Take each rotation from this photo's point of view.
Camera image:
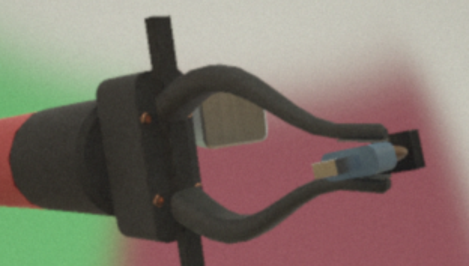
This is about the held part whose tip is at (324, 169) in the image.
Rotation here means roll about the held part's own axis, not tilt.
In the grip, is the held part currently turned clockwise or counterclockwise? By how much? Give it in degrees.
counterclockwise, 10.9°
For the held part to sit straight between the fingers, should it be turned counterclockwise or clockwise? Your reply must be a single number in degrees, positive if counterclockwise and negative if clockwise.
-10.9
